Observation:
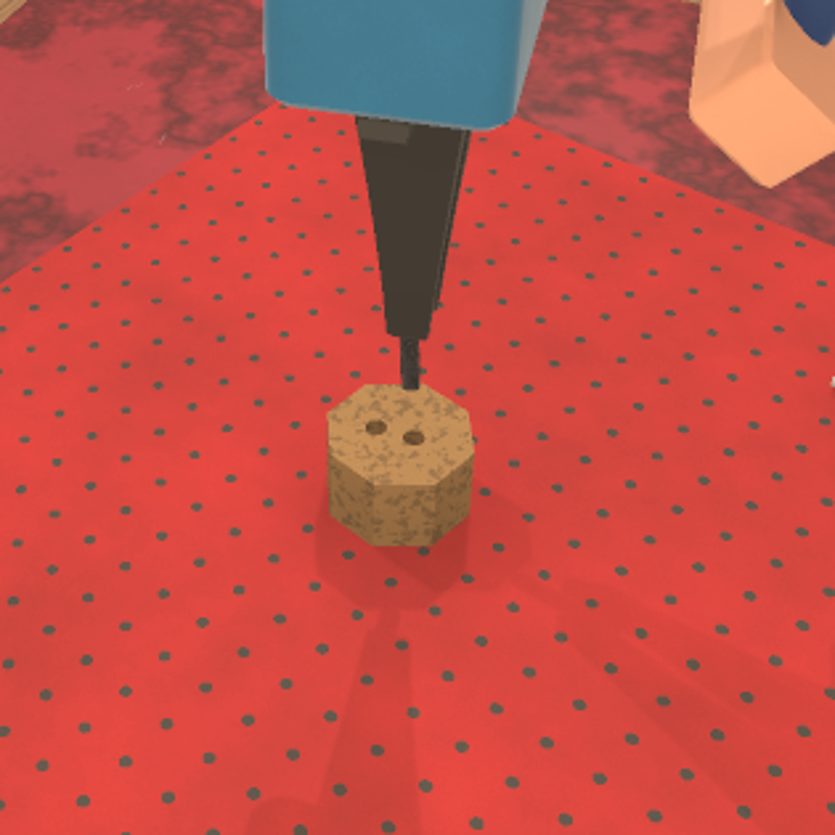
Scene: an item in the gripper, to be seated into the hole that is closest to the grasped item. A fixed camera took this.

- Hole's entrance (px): [413, 437]
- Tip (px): [411, 386]
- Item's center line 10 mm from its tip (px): [410, 358]
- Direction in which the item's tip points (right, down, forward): [0.11, 0.89, 0.45]
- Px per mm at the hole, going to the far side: 2.3
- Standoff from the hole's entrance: 0.0238 m
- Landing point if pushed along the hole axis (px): [408, 441]

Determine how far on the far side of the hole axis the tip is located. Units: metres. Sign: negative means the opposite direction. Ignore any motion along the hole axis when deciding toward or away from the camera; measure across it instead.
-0.0017

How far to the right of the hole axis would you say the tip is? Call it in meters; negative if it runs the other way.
-0.0017

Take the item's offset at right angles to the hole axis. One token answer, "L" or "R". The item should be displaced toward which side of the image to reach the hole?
R

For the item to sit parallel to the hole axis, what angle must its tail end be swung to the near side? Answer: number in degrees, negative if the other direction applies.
10

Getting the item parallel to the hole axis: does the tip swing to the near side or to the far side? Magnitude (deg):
Far side, 10°

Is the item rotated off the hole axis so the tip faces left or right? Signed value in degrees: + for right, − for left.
4
